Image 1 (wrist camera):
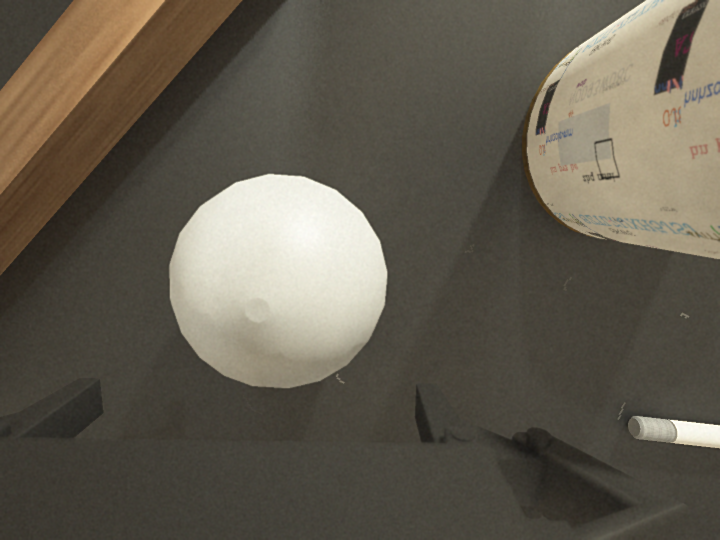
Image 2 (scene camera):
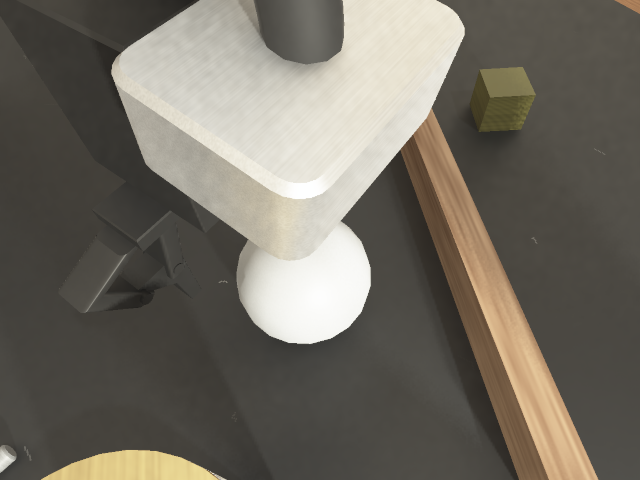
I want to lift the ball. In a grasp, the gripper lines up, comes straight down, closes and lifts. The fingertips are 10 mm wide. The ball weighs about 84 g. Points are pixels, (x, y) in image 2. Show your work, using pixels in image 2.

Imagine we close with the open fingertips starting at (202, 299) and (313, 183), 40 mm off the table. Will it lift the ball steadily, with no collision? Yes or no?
Way in: clear.
The fingers overlap it by 15 mm from their tips.
They meet a corner or a slope.
That's too steep for friction to hold.
Answer: No
